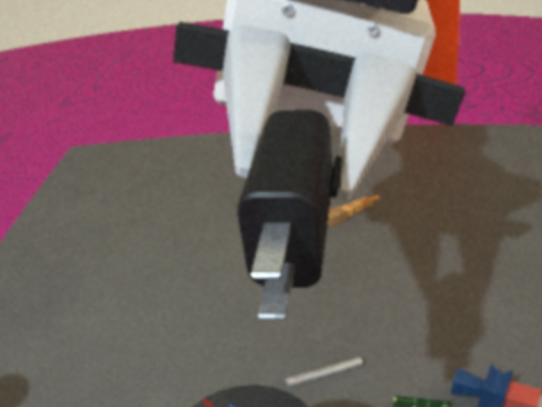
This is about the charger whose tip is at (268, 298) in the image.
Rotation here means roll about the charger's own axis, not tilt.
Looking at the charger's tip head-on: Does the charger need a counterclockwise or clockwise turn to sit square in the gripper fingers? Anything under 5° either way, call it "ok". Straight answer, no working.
clockwise
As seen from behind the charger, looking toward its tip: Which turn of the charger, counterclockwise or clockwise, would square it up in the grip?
counterclockwise
